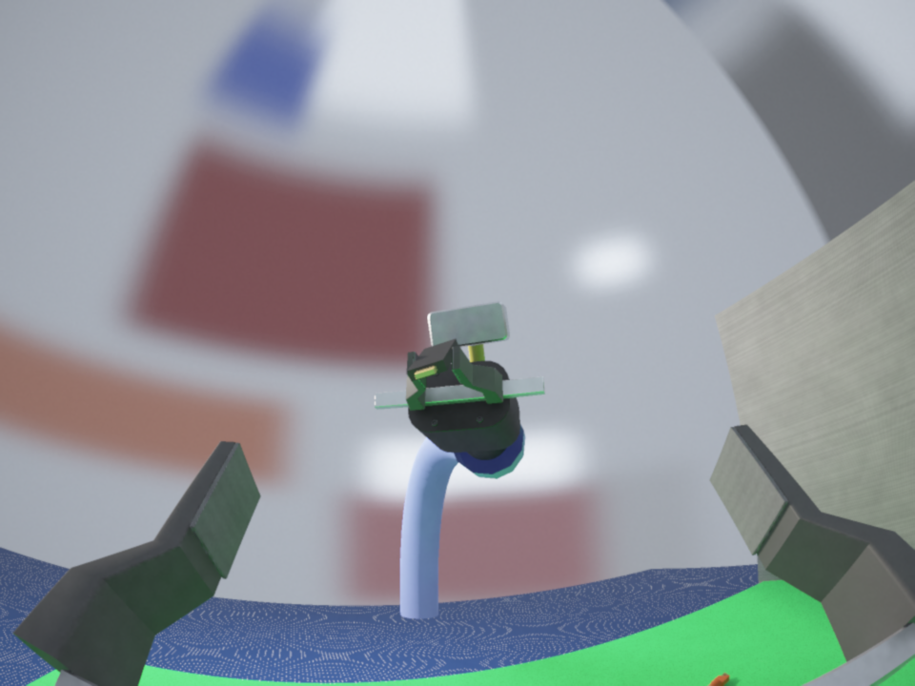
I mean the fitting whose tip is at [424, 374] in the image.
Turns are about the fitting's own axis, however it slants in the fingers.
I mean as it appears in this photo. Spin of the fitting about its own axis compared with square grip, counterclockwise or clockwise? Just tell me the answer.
Counterclockwise
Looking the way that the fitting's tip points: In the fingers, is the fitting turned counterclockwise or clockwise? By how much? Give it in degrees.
Clockwise, 10.7 deg
